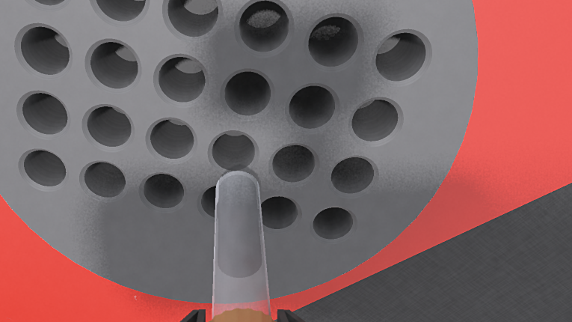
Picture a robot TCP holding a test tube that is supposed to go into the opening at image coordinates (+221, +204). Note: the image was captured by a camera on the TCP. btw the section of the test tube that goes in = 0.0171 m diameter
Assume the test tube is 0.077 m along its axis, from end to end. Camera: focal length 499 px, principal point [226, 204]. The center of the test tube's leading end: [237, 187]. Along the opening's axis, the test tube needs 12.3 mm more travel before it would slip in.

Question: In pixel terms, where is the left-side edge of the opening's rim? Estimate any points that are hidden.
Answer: [200, 203]
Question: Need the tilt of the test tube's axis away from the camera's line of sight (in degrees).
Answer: 35
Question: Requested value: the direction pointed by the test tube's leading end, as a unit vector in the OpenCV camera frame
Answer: [0.00, -0.60, 0.80]
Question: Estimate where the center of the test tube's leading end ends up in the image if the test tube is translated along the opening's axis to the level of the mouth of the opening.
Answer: [237, 171]
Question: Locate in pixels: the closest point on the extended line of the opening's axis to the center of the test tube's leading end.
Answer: [219, 221]
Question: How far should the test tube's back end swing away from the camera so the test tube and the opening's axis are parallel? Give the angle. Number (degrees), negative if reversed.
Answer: -2
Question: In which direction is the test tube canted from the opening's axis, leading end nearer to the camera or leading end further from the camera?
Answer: Nearer
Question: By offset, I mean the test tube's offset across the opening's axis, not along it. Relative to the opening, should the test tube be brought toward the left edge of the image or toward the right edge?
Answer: It should be brought toward the left edge.
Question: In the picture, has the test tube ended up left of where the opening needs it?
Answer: No
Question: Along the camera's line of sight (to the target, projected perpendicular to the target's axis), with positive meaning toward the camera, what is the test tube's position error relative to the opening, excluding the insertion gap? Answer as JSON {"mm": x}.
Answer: {"mm": 16.8}
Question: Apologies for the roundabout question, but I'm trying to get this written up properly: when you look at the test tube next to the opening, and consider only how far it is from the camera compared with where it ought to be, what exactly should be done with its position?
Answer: Move it farther from the camera
